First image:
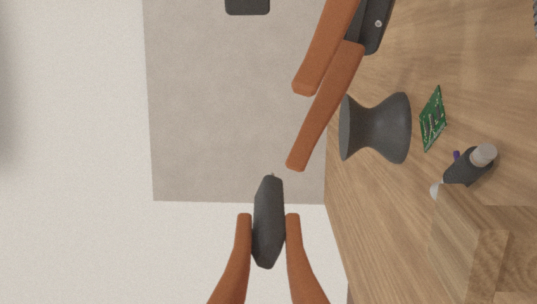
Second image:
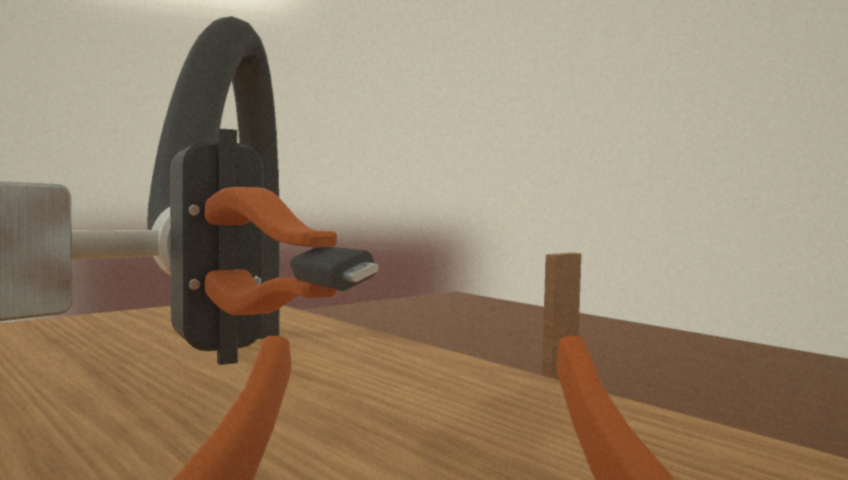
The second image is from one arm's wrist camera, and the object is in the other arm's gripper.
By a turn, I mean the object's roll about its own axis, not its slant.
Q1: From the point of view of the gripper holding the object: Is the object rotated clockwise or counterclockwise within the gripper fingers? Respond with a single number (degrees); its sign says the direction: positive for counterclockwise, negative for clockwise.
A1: -23

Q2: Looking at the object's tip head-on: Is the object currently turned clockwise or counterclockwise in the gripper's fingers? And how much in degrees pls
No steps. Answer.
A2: counterclockwise, 23°
